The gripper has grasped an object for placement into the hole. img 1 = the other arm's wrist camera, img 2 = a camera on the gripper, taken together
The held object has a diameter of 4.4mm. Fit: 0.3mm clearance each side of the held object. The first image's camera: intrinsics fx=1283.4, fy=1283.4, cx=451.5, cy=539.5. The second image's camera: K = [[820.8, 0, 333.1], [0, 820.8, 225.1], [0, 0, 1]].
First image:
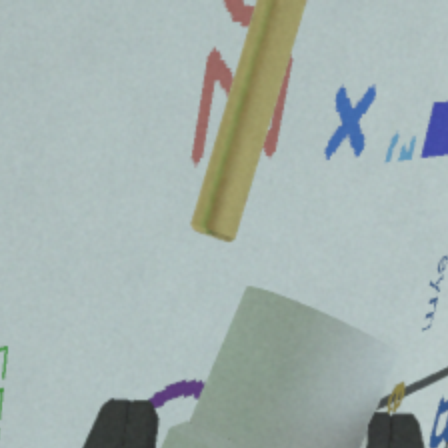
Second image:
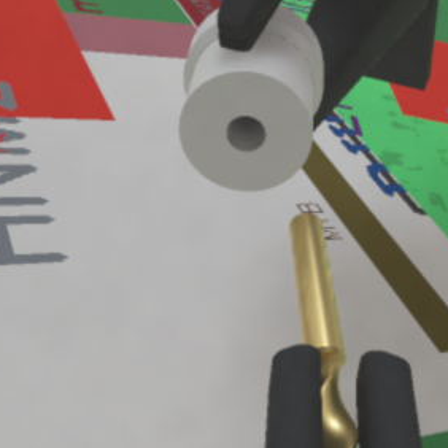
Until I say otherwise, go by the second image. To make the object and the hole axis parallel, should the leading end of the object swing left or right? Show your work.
Leading end at (305, 224)
30 mm back along its center line: (332, 405)
If it were straight, that would be at (303, 388)
The difference has a component of 30.6 px right
At about 9.98 px/mm, that's 30.6 / 9.98 = 3.1 mm
Its tail end leans asin(3.1 / 30) = 6° that way, so its leading end points left
Answer: Right
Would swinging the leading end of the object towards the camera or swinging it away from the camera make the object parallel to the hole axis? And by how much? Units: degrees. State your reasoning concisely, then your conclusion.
If it were straight, the object would be seen about 33° from end-on
It's seen about 38° from end-on
Its tail end leans 38 - 33 = 5° away from the camera, so its leading end points towards the camera
Answer: 5 deg away
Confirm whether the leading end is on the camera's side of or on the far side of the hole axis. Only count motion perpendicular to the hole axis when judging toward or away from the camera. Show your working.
The second image: leading end at (305, 224), hole at (246, 134)
The first image: leading end at (211, 236), hole at (323, 321)
Let g be the gap along the axis, d the offset away from the second image's camera, and s the offset to the right in the second image
s ≈ 8.4 mm
In the second image it looks 10.3 mm out along the axis: 0.45 g + 0.89 d - 0.08 s = 10.3
In the first image it looks 3.0 mm out along the axis: 1.0 g - 0.02 d + 0.09 s = 3.0
Solving: g = 2.5 mm, d = 11.1 mm
Answer: Far side
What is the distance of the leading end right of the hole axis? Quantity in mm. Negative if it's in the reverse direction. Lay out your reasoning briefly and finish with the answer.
Leading end at (305, 224), hole at (246, 134)
Gap along the axis ≈ 2.5 mm
Pushed straight in, it lands at (305, 213)
Its miss has a component of 65.4 px right
Scale that way ≈ 7.82 px/mm
Offset = 65.4 / 7.82 = 8.4 mm
Answer: 8.4
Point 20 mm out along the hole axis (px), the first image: (402, 137)
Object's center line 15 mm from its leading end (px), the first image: (257, 80)
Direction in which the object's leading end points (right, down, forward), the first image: [-0.31, 0.94, 0.11]
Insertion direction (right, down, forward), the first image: [-0.39, 0.92, 0.02]
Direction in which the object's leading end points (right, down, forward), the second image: [-0.12, -0.61, 0.78]
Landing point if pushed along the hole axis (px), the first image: (201, 261)
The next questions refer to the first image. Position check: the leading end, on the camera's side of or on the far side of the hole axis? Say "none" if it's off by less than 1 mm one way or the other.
Camera's side
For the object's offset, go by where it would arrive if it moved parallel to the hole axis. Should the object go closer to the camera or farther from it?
Farther
